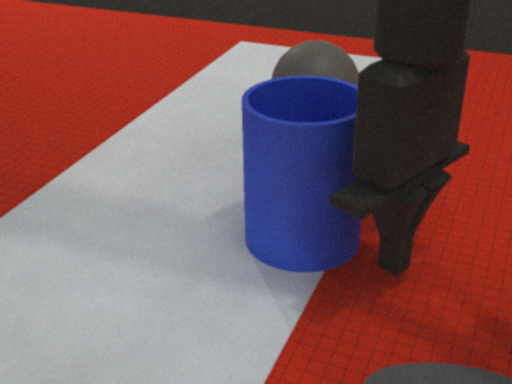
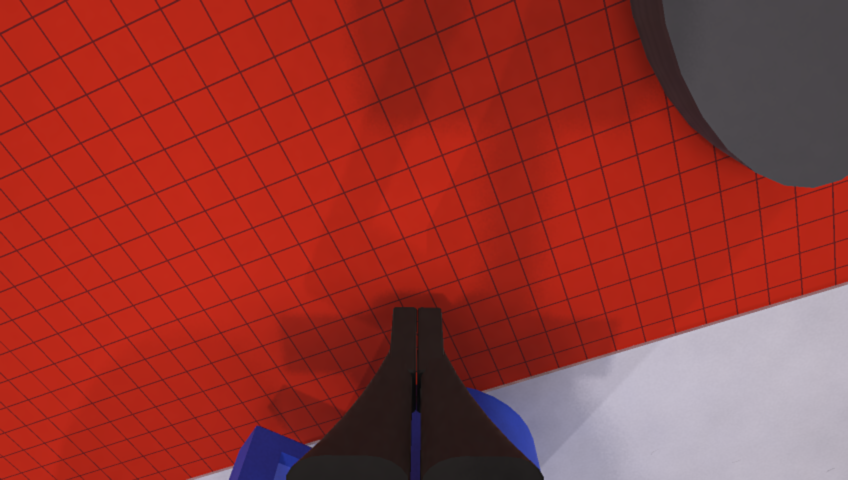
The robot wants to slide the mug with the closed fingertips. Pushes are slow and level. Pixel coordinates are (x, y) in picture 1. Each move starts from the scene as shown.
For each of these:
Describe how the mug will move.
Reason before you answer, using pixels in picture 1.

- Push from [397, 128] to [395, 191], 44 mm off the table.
Center of mass: [313, 179]
Looking along the push, its line passes 48 mm left of the center of mass.
Pushing on the left turns it clockwise.
Answer: It slides, and turns clockwise by about 45° (seen from above).

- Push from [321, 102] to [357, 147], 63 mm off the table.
Center of mass: [313, 179]
Looking along the push, its line passes 24 mm left of the center of mass.
Pushing on the left turns it clockwise.
Answer: It slides, and turns clockwise by about 40° (seen from above).
